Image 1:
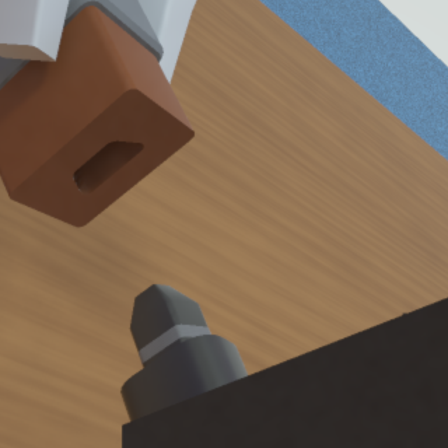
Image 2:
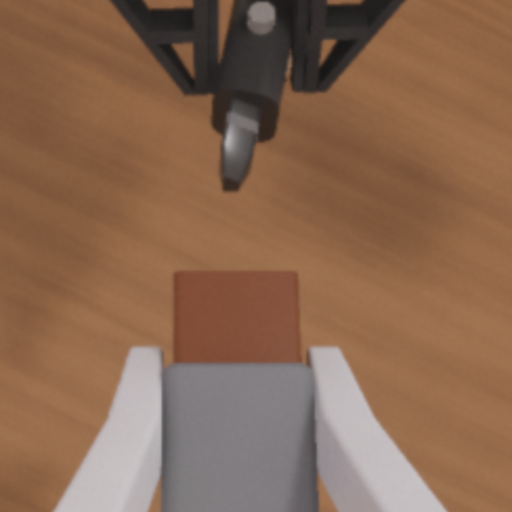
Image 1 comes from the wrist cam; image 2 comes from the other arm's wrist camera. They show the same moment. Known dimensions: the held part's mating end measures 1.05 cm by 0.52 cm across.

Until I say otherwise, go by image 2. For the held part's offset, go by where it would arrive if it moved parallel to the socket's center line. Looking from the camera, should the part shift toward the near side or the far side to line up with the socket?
Near side
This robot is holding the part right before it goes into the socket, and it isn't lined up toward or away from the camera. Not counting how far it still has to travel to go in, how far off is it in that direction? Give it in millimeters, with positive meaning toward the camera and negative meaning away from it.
-2.1 mm
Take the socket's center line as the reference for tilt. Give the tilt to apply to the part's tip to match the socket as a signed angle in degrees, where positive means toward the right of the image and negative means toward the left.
+10.9°
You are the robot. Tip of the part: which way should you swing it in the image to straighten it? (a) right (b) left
a
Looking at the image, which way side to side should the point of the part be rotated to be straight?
Right
